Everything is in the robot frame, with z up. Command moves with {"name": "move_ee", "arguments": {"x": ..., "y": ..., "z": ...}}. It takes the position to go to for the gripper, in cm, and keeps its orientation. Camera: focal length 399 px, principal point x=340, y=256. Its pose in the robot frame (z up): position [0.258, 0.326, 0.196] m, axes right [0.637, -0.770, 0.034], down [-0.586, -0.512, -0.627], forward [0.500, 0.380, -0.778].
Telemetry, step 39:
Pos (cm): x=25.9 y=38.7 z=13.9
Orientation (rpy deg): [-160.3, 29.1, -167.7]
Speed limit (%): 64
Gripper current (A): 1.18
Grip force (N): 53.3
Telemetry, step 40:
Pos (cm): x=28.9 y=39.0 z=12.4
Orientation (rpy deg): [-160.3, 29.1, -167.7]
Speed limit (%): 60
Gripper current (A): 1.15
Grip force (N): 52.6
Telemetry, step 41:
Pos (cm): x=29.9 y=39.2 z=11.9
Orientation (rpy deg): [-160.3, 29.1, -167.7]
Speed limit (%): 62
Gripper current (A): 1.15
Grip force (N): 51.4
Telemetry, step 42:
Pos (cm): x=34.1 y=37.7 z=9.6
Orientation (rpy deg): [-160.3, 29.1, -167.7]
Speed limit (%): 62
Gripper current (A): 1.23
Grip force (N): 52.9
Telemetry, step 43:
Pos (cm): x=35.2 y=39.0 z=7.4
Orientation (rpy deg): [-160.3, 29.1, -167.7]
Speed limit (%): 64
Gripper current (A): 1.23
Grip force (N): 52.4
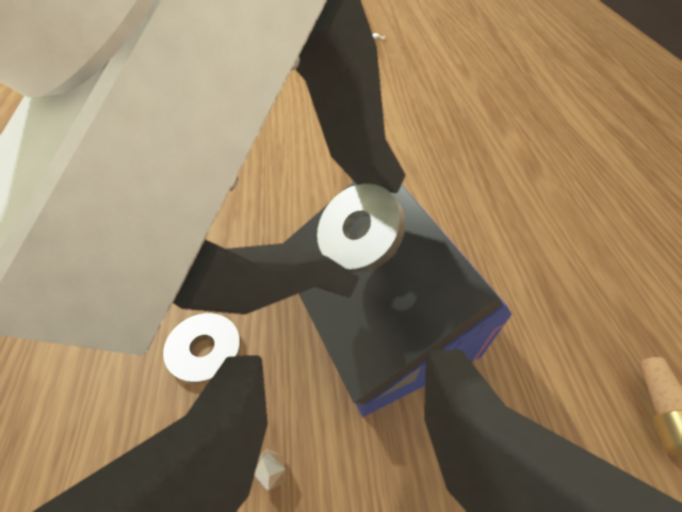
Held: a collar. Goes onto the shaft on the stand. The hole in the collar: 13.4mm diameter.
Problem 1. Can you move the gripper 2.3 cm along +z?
{"name": "move_ee", "arguments": {"x": 35.2, "y": 39.0, "z": 9.7}}
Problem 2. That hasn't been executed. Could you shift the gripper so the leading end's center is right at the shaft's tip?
{"name": "move_ee", "arguments": {"x": 35.5, "y": 38.9, "z": 7.1}}
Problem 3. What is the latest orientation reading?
[-160.3, 29.1, -167.7]
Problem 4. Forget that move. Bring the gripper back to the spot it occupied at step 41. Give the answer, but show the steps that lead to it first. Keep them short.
Now at x=35.2 y=39.0 z=7.4
Move by x=-5.3 y=0.2 z=4.5
x: 35.2 - 5.3 = 29.9
y: 39.0 + 0.2 = 39.2
z: 7.4 + 4.5 = 11.9
Answer: {"name": "move_ee", "arguments": {"x": 29.9, "y": 39.2, "z": 11.9}}
